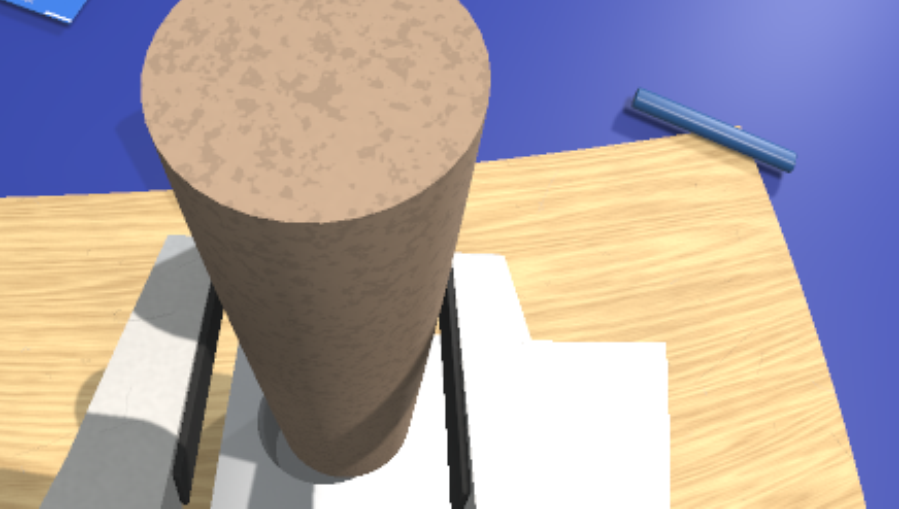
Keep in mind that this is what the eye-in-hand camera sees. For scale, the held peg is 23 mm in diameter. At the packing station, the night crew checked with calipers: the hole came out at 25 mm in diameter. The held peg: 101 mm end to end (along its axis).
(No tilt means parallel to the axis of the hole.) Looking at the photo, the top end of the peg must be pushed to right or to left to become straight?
right

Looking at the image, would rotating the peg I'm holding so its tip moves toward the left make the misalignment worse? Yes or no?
No

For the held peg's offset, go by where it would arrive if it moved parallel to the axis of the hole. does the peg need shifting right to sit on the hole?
no

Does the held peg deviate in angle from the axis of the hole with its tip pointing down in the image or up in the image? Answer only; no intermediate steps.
down
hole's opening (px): x=324, y=420
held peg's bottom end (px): x=345, y=416
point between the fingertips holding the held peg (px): x=334, y=263
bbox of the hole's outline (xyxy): [257, 358, 391, 484]
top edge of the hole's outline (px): x=325, y=358
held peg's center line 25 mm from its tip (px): x=342, y=381
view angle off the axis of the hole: 9 degrees
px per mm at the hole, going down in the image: 5.1

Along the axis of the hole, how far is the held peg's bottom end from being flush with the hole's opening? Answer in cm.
Can't tell exactly when looking along the axis: roughly 0.00 to 1.60 cm. A look from the side would settle it.
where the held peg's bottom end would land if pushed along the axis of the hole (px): x=345, y=421
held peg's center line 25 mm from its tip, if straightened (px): x=347, y=391
